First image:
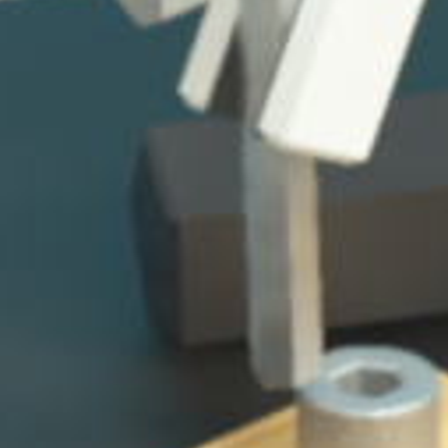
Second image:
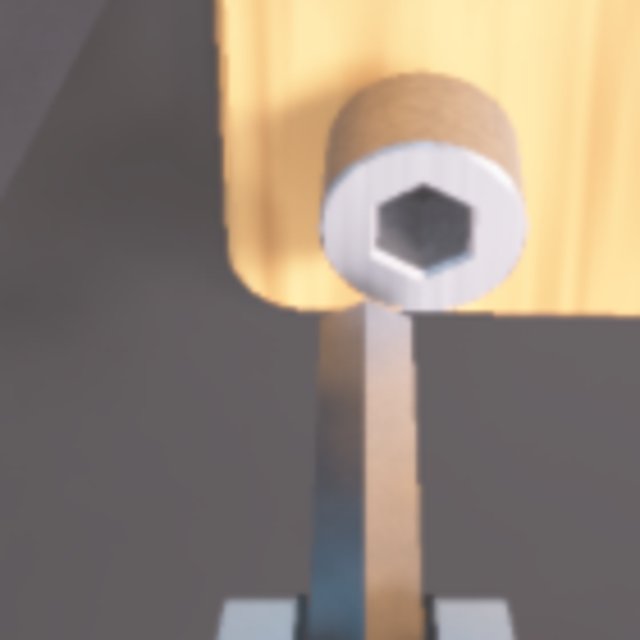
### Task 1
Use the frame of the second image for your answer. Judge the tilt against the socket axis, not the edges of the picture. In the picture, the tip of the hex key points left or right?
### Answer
left

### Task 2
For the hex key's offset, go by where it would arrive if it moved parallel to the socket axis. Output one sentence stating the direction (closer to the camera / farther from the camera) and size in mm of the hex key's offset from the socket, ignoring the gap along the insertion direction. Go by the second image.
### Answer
The hex key is 9.7 mm farther from the camera.

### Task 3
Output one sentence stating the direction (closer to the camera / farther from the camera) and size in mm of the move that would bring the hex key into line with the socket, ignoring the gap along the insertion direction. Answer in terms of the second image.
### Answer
Move it 9.7 mm closer to the camera.

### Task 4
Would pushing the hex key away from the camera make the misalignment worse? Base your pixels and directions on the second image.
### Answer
Yes

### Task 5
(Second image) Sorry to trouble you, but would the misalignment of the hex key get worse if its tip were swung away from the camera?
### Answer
No

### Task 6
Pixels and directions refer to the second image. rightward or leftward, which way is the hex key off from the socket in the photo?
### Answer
leftward
